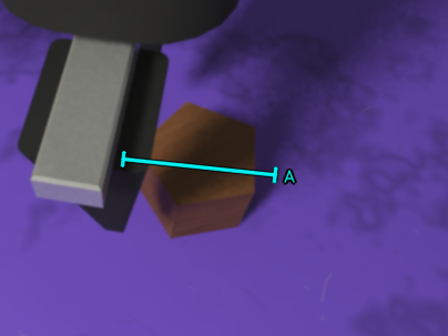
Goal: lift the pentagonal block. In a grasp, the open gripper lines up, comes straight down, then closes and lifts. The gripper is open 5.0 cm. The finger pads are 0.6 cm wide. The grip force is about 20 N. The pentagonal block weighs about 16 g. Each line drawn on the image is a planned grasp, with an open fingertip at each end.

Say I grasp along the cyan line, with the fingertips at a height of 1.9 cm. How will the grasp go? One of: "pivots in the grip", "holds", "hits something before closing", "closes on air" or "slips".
holds
